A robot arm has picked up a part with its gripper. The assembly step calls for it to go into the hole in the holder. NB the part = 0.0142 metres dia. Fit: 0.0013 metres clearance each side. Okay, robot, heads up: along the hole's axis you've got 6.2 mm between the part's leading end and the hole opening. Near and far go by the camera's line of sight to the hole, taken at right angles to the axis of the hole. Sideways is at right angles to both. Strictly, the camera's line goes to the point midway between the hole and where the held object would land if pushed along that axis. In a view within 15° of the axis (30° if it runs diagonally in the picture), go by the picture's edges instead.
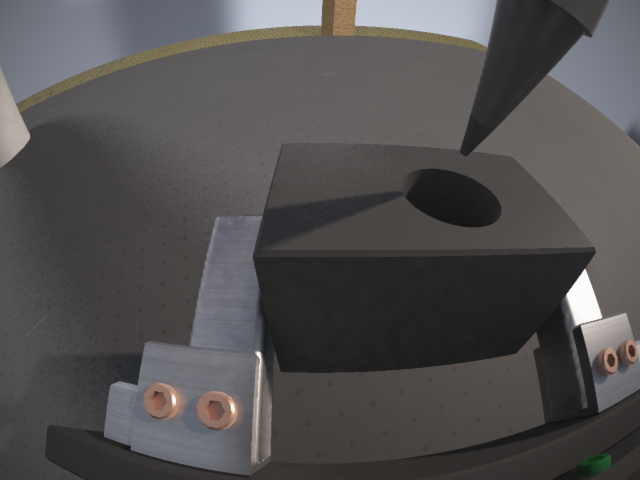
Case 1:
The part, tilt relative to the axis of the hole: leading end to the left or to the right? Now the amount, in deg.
16 degrees left
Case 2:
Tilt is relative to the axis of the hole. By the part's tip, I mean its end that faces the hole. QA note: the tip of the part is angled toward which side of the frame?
Left
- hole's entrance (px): (452, 193)
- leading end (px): (463, 153)
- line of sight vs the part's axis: 66 degrees
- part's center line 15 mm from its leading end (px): (511, 70)
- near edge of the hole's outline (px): (443, 222)
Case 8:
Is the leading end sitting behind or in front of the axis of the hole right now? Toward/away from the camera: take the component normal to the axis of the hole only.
behind
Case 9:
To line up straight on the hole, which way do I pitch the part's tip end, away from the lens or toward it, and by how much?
Toward the lens, 5°
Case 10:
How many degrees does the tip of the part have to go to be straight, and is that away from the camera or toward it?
5°, toward the camera
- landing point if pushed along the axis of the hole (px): (454, 187)
